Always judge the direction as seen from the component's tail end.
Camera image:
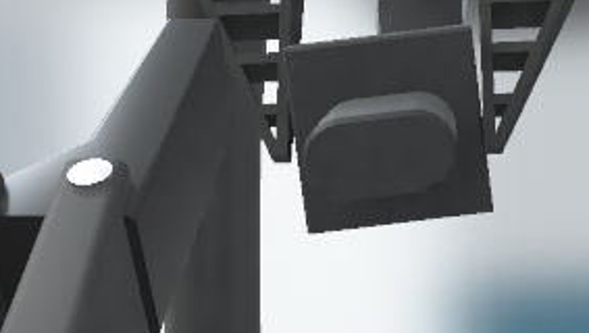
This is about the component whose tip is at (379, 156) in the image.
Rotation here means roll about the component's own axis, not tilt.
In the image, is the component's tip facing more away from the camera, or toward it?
Toward

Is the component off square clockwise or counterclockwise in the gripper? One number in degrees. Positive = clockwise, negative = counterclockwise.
+4
